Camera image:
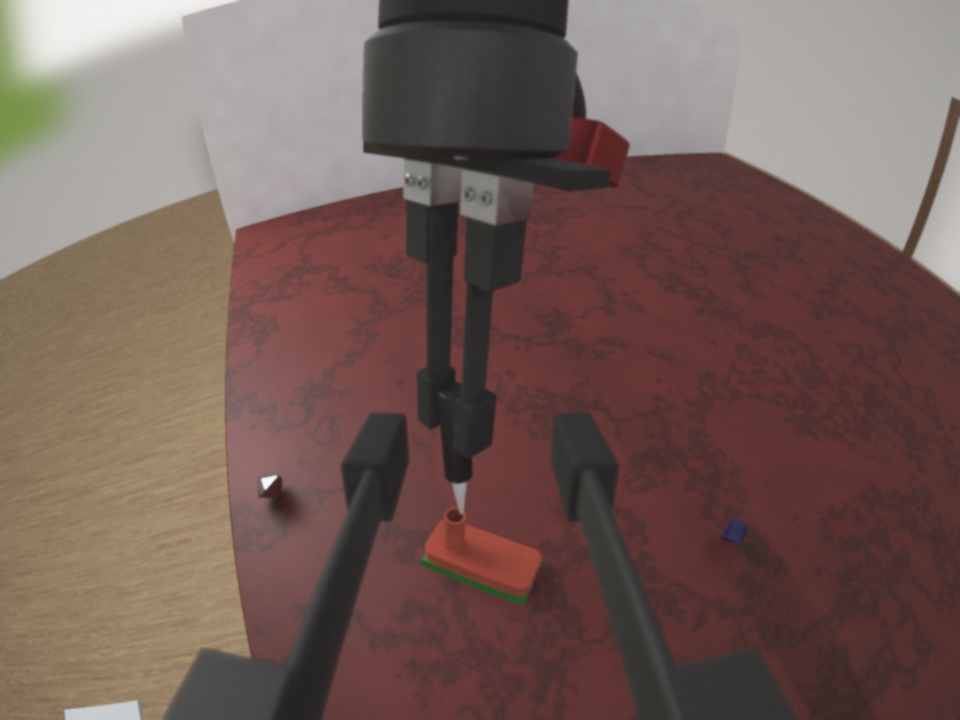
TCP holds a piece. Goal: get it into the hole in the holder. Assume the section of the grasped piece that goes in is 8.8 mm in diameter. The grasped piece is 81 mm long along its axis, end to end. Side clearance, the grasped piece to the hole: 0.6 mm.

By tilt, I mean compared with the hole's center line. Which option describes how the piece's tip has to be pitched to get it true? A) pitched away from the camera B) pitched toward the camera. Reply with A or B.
A
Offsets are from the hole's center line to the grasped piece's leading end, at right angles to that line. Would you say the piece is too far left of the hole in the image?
No
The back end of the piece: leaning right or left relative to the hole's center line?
Left
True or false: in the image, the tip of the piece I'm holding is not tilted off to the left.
True
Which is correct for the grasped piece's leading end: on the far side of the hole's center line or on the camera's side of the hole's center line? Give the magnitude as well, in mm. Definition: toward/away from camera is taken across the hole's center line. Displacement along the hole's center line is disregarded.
Camera's side, 4.1 mm
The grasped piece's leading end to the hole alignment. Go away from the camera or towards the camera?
Away
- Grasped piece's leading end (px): x=461, y=512
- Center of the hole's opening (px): x=455, y=515
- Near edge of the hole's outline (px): x=454, y=522
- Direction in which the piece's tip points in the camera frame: [0.03, 0.89, 0.46]
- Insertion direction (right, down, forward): [-0.06, 0.85, 0.52]
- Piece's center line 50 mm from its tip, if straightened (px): x=464, y=447
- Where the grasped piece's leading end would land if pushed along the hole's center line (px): x=461, y=521
